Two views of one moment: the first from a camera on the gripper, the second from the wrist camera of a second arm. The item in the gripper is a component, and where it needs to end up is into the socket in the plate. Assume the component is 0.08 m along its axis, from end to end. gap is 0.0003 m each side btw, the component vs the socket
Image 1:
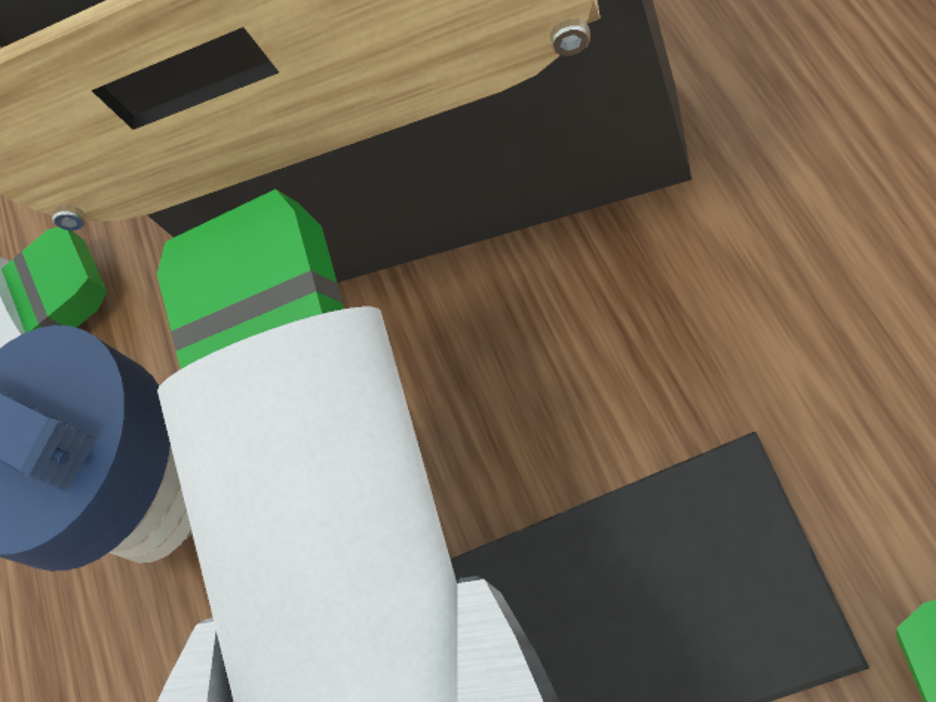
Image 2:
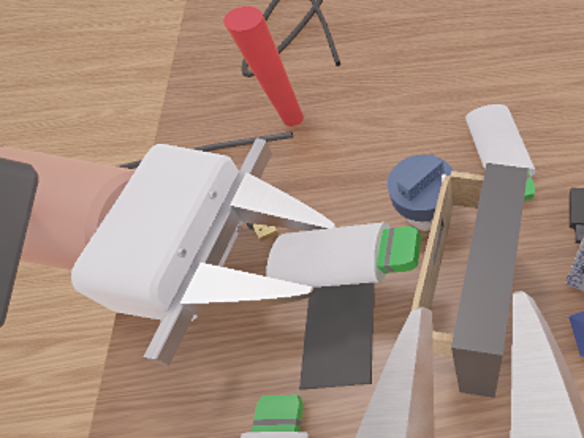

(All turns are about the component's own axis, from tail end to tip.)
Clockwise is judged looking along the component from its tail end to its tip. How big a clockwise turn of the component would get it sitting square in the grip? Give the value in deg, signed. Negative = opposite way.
-0.9
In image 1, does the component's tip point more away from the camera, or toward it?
away
